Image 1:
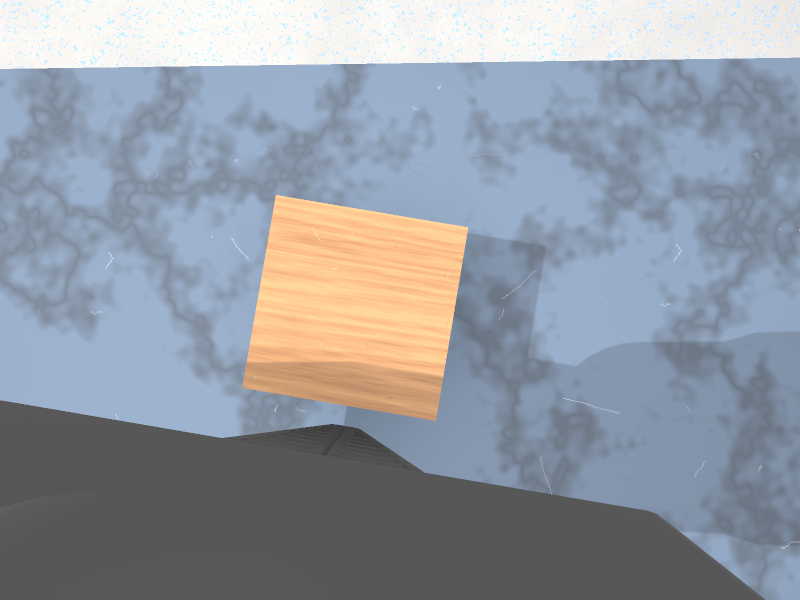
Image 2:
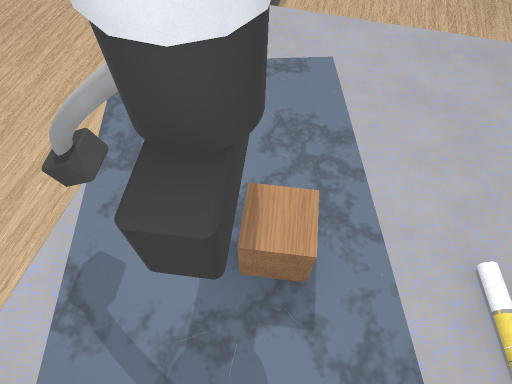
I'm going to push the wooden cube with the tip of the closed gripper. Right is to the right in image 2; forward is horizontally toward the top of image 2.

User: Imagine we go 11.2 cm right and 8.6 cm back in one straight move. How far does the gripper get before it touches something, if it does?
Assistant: About 1.5 cm
